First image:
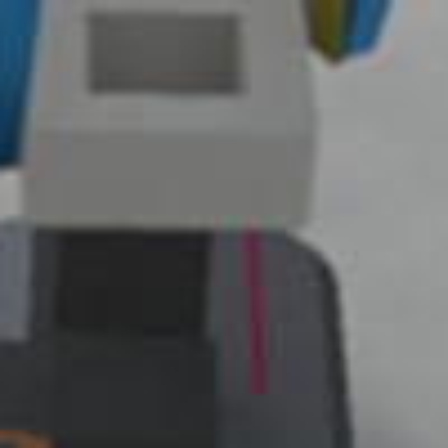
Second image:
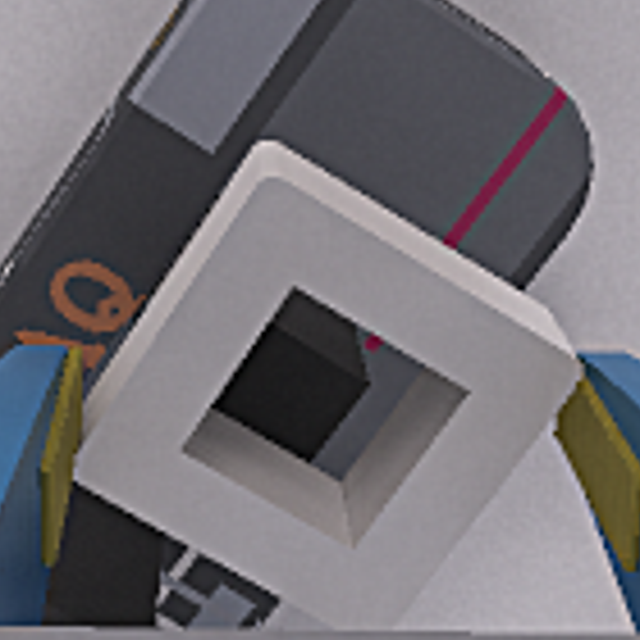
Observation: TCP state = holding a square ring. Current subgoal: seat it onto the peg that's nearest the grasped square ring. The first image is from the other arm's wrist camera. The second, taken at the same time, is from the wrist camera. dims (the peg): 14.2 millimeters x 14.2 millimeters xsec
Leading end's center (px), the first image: (160, 148)
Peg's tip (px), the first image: (134, 185)
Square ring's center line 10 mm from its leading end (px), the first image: (165, 58)
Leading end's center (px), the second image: (314, 363)
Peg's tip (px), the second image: (242, 407)
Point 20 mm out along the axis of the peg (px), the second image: (248, 534)
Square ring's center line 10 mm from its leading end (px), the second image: (323, 417)
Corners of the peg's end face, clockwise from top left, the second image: (218, 288), (370, 385), (265, 521), (115, 429)
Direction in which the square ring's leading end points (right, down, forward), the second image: [0.00, -0.26, 0.96]
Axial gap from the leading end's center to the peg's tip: 0.1 mm
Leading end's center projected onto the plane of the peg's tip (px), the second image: (314, 362)
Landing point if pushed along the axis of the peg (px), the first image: (160, 149)

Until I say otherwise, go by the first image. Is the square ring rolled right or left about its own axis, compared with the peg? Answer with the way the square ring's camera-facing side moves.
Right

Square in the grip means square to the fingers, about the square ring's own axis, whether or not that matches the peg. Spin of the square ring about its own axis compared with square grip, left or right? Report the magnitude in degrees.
32° left

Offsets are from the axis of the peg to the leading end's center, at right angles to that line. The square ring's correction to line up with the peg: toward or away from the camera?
Toward

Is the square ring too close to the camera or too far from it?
Too far

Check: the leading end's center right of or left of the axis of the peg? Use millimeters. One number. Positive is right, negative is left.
2.2

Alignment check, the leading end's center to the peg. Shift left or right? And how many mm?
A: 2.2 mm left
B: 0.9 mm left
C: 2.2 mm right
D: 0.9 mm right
A

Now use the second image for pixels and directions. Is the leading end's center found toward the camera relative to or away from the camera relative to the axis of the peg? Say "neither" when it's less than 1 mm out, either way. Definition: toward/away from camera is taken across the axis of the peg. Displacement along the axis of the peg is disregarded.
Toward
